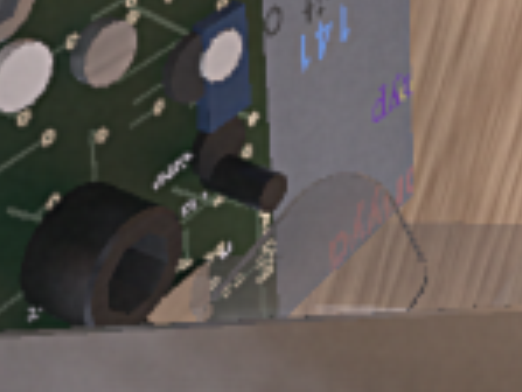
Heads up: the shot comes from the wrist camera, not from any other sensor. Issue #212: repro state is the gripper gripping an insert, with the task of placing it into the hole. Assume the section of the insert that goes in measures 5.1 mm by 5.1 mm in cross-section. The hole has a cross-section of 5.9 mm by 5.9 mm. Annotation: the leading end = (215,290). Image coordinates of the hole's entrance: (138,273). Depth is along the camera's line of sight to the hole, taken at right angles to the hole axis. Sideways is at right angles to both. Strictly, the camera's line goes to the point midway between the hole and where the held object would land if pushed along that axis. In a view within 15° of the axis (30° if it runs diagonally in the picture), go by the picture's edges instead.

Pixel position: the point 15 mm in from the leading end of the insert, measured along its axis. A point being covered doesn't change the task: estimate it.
(353,297)
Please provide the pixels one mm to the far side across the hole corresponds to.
7.5
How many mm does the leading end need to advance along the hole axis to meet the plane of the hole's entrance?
7 mm
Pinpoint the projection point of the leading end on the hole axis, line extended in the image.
(202,301)
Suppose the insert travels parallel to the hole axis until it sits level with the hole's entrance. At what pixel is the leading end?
(152,262)
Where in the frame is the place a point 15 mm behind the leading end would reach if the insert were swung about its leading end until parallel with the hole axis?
(364,355)
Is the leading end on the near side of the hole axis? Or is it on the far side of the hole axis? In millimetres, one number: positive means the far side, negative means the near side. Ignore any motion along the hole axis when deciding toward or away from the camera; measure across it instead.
1
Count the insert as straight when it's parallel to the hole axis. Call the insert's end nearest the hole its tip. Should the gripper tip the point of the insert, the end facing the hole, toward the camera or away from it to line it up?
Toward the camera
